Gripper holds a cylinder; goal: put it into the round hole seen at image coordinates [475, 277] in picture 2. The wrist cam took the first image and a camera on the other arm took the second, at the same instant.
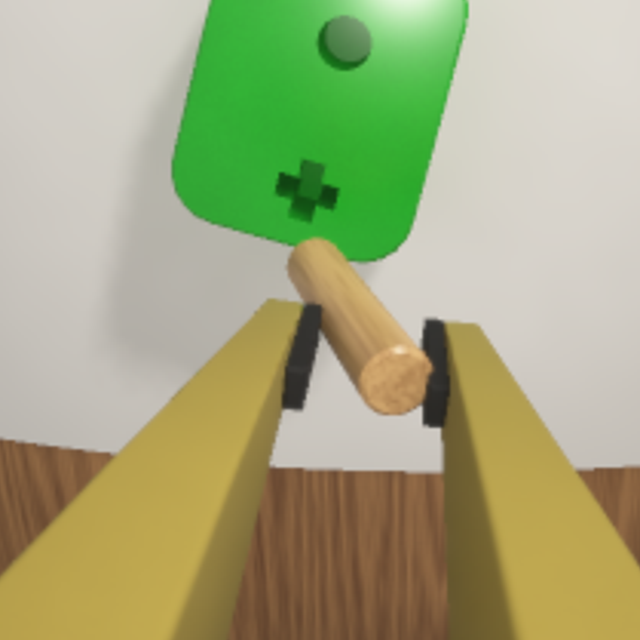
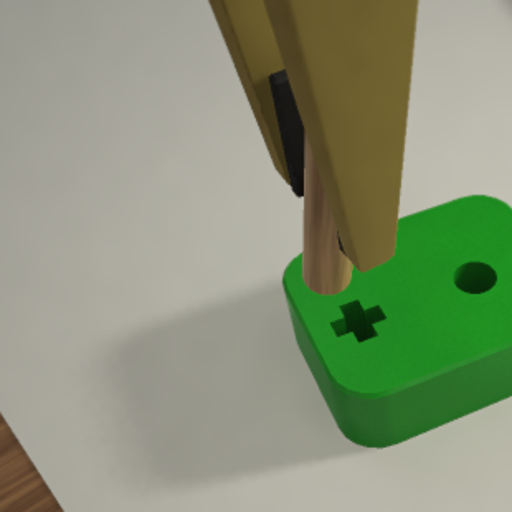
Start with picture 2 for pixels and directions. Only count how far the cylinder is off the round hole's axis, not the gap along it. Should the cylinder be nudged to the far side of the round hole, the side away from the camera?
Yes
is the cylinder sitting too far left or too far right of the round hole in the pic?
too far left
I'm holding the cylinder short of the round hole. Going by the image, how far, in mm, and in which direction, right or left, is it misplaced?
28.3 mm, left
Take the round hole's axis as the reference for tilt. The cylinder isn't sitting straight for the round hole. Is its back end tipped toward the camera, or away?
Toward
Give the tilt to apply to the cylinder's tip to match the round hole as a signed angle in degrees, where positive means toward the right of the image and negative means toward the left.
+9°
